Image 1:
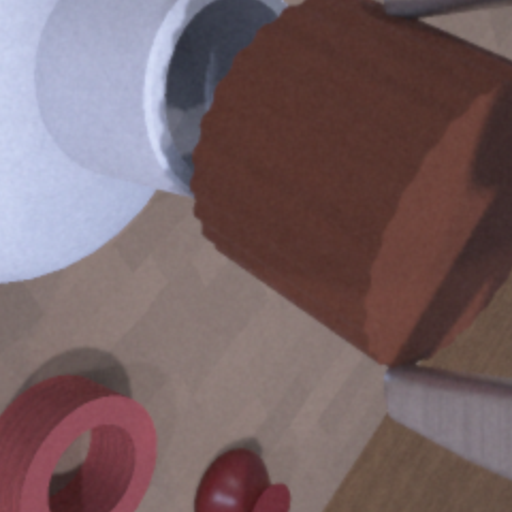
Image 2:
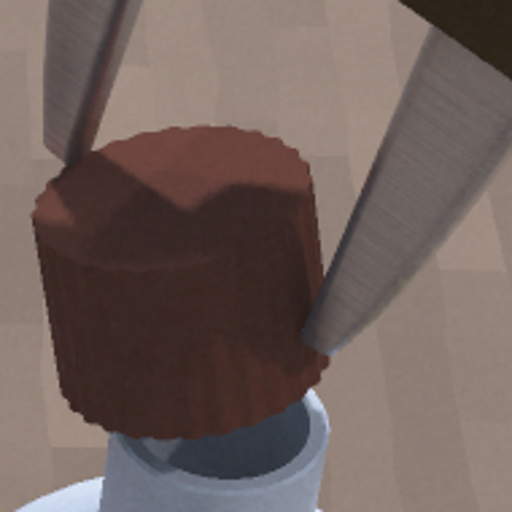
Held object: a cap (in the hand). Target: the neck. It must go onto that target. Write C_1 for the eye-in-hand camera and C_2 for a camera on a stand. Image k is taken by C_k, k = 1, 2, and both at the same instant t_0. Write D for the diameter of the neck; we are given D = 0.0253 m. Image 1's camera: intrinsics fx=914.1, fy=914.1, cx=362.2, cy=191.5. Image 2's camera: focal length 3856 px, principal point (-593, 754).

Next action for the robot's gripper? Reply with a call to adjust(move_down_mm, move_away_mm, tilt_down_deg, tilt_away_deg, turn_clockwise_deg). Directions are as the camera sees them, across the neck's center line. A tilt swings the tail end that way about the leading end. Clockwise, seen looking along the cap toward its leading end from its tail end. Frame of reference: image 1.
adjust(-3.2, -2.5, -16, -2, 0)
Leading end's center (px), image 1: (303, 131)
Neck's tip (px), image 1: (236, 90)
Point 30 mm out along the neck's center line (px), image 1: (474, 127)
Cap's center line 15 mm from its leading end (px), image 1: (411, 192)
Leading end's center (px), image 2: (194, 363)
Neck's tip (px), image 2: (220, 418)
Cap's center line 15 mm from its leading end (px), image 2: (178, 253)
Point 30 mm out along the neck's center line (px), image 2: (253, 221)
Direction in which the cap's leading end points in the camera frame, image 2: [0.24, 0.77, 0.59]
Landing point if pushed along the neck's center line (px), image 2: (186, 415)
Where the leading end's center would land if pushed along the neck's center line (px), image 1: (247, 121)
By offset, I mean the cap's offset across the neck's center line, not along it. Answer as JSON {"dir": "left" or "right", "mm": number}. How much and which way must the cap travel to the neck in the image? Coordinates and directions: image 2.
{"dir": "right", "mm": 4.0}
